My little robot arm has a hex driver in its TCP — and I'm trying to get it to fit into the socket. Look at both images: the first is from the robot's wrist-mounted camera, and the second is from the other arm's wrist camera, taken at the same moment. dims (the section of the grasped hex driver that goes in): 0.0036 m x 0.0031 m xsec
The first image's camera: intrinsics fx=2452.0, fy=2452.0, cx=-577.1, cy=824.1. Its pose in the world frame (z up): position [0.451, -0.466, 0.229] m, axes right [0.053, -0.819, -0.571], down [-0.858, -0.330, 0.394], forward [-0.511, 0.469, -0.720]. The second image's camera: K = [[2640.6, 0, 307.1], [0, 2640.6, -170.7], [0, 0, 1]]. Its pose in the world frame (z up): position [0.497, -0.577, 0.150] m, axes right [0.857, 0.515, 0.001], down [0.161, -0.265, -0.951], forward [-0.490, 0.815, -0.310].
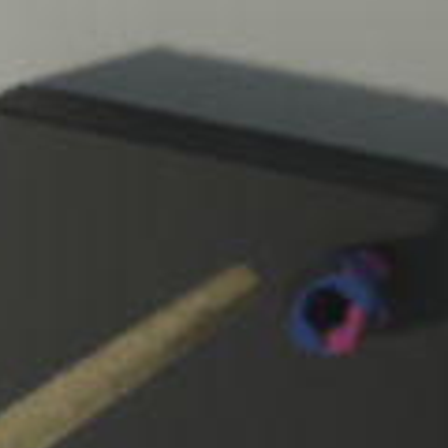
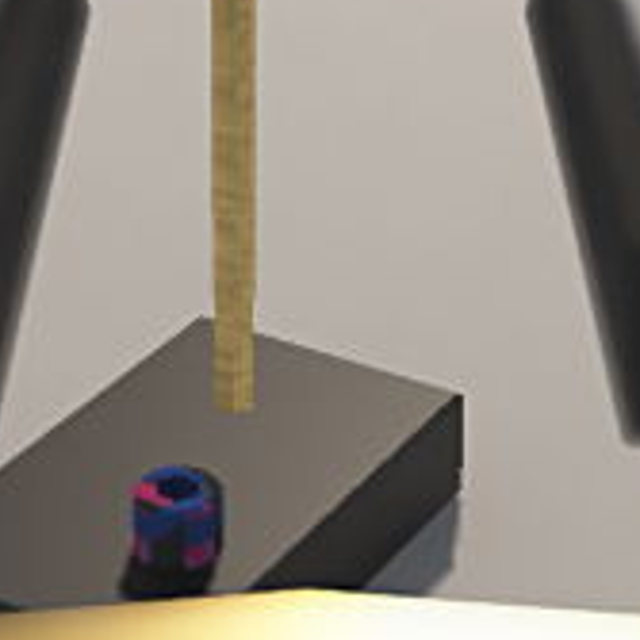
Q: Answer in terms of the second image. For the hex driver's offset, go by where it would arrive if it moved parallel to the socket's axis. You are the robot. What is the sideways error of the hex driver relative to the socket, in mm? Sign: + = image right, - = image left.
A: +4.7 mm
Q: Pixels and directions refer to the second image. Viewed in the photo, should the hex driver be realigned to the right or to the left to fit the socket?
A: Left
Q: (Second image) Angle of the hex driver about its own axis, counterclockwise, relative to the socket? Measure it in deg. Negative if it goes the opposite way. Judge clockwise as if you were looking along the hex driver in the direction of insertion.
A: 0
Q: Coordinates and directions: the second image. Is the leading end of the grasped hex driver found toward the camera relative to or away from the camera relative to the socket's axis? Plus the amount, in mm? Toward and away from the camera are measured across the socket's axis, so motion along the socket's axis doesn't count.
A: away, 3.8 mm
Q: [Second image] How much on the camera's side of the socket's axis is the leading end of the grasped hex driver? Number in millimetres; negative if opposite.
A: -3.8
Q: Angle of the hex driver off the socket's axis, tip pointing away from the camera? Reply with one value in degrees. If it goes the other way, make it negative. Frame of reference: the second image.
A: -1
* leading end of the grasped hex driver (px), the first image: (238, 286)
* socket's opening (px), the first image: (326, 309)
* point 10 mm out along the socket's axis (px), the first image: (286, 341)
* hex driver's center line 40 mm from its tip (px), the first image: (27, 427)
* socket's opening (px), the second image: (177, 487)
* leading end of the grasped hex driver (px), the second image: (234, 405)
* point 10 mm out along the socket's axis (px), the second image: (176, 380)
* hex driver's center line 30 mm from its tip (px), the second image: (233, 69)
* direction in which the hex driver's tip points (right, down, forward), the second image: [-0.01, 0.96, 0.29]
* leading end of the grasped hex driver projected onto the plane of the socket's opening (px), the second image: (234, 461)
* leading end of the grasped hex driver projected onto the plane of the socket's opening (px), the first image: (261, 270)
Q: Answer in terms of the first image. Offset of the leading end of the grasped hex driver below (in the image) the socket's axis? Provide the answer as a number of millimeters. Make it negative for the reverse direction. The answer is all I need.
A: -2.3
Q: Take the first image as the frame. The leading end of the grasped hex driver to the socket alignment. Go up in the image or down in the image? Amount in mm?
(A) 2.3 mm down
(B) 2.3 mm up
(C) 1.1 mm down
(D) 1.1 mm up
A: A
